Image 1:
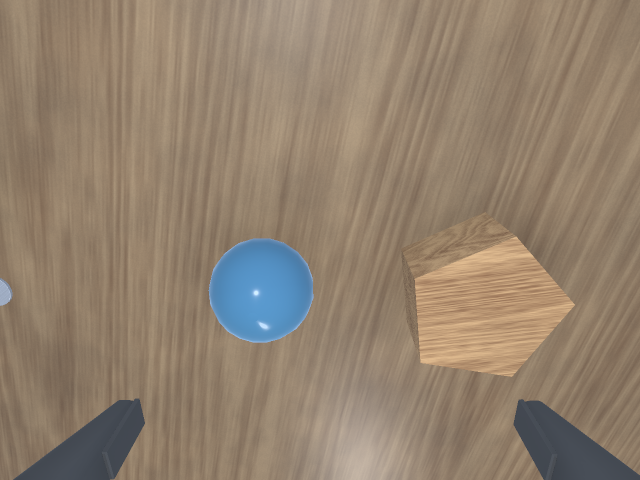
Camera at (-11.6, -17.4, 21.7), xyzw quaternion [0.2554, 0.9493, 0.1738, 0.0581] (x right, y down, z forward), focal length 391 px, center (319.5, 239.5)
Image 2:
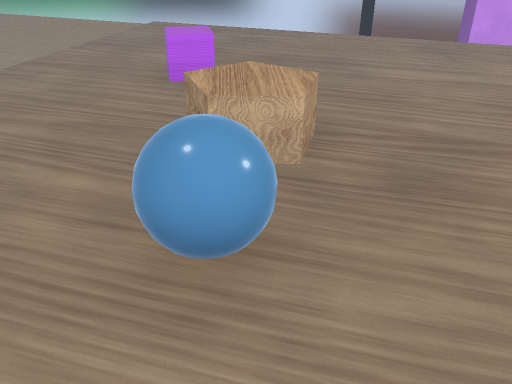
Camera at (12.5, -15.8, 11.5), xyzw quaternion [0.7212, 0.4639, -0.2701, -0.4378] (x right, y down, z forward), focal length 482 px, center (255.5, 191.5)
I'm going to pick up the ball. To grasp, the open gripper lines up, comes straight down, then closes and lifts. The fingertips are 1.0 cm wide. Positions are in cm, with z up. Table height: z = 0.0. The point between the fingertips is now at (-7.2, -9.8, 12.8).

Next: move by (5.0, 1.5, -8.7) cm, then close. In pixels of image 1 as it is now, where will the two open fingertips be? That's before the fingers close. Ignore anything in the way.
(160, 342) and (362, 341)

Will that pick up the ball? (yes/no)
no

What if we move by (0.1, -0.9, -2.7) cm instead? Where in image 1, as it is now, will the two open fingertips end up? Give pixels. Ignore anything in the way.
(157, 336) and (467, 336)

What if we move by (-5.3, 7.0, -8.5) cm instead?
(377, 339) and (588, 338)

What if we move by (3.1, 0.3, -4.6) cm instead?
(139, 361) and (396, 360)

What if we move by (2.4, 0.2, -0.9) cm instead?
(103, 421) and (434, 422)

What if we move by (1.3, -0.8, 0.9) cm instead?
(72, 434) and (473, 436)

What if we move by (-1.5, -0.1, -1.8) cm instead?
(200, 348) and (534, 347)

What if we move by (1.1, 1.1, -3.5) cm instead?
(177, 373) and (457, 373)

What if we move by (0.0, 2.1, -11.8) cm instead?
(253, 282) and (438, 280)
